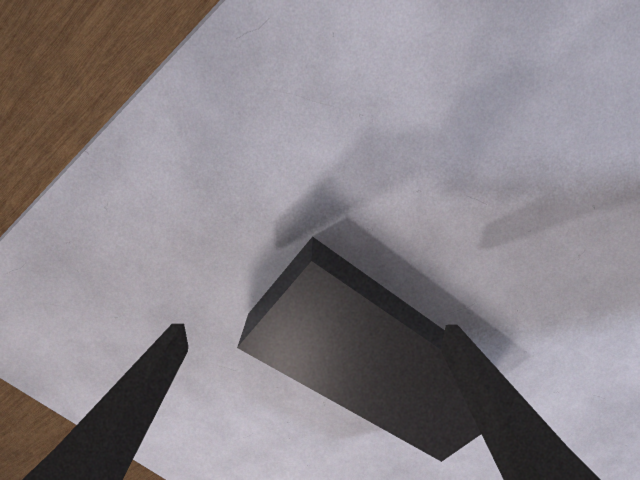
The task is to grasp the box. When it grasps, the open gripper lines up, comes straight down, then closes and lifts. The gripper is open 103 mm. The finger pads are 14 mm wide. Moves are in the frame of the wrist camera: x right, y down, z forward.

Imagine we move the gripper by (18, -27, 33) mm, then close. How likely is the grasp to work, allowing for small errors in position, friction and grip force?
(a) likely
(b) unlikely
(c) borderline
b

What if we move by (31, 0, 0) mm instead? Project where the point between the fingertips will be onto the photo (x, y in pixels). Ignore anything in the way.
(393, 335)

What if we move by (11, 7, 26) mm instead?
(338, 333)
